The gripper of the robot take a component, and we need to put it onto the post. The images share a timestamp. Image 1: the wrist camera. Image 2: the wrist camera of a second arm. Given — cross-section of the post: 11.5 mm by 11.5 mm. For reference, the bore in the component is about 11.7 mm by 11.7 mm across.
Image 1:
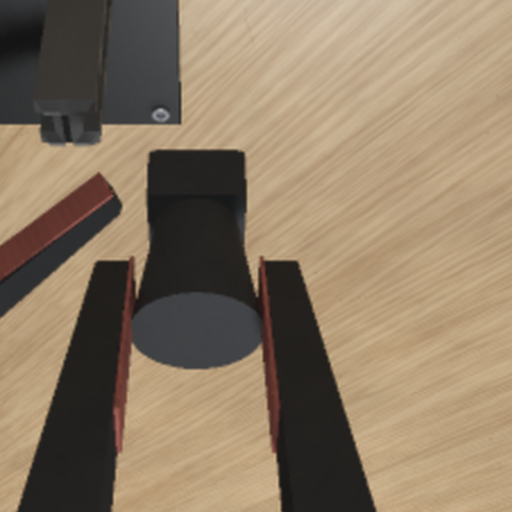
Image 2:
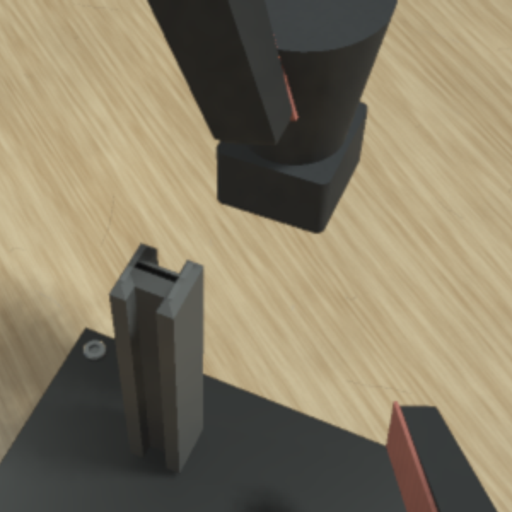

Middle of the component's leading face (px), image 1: (196, 181)
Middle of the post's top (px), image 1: (66, 129)
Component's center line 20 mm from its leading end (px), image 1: (196, 262)
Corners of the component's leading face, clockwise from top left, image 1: (147, 148), (245, 148), (241, 211), (151, 211)
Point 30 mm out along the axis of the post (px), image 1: (51, 260)
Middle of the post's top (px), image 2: (156, 272)
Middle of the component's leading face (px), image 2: (288, 180)
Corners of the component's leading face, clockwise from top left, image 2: (258, 127), (362, 157), (321, 237), (214, 203)
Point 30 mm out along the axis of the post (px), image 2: (147, 131)
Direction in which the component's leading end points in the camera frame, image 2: [0.06, 0.51, 0.86]
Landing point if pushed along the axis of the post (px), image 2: (287, 190)
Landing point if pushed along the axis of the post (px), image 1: (196, 172)

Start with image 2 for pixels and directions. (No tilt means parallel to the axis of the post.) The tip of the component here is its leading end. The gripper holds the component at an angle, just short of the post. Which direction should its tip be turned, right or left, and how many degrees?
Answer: Left, 2 degrees

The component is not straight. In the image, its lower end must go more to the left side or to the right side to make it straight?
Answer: left

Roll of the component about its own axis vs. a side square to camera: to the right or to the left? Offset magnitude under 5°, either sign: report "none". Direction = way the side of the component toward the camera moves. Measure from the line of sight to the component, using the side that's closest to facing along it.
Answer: Left

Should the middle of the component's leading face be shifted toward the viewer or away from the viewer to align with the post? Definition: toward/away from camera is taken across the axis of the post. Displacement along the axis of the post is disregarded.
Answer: Toward

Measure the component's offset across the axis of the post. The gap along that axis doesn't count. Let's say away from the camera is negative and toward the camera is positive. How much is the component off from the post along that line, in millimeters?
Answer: -17.8 mm

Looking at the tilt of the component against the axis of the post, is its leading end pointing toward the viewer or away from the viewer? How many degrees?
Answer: 1° toward

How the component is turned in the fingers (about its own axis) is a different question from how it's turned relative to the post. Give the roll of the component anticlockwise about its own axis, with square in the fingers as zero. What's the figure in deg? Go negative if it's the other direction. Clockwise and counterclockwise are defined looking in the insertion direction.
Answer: 0

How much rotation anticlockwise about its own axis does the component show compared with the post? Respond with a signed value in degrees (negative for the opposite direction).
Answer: 0

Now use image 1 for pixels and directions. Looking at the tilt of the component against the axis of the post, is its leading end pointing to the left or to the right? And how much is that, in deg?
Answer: 0°
